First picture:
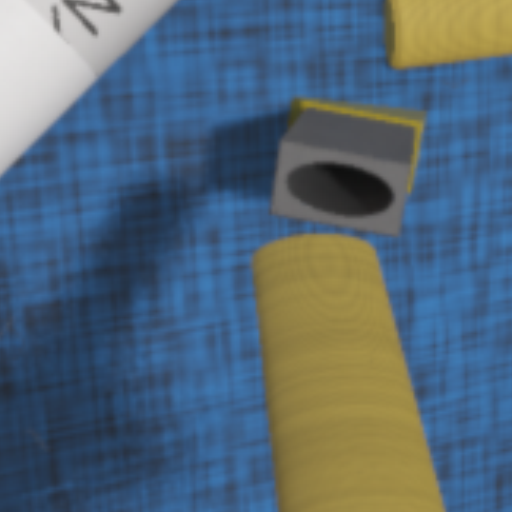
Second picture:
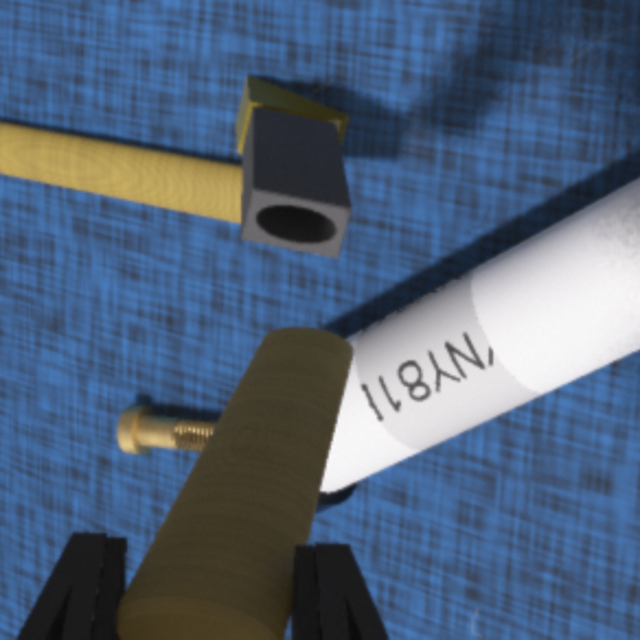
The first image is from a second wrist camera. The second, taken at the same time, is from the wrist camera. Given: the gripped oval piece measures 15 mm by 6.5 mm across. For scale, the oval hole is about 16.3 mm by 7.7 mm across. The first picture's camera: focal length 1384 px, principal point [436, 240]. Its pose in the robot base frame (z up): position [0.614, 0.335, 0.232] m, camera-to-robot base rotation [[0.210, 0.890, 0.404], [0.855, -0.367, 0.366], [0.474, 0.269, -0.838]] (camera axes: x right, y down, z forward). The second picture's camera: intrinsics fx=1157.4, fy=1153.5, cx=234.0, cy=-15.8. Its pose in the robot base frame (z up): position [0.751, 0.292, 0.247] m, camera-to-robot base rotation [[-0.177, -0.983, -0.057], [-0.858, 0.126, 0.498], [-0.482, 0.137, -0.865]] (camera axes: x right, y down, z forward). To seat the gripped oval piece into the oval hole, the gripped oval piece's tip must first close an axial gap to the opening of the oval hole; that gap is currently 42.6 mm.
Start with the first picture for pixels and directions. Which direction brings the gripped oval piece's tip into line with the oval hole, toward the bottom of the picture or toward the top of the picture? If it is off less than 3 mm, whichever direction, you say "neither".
neither
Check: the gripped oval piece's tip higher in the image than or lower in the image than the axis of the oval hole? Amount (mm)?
0.3 mm lower
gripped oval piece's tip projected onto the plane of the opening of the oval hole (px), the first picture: [338, 191]
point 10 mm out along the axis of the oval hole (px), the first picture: [335, 202]
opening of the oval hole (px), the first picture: [339, 189]
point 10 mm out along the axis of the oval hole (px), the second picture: [298, 249]
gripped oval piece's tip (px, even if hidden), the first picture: [313, 253]
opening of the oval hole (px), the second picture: [296, 224]
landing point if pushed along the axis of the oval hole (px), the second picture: [297, 223]
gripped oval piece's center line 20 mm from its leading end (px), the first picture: [330, 344]
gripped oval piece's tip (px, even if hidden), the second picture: [308, 345]
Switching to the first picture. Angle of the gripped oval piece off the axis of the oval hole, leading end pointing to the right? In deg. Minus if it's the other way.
-9.7
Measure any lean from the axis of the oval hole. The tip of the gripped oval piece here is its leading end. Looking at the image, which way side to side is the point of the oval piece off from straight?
Left
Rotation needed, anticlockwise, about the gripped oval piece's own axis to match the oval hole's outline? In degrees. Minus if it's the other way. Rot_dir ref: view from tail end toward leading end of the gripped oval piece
-9.8
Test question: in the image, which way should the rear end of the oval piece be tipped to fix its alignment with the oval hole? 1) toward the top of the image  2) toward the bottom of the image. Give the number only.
1
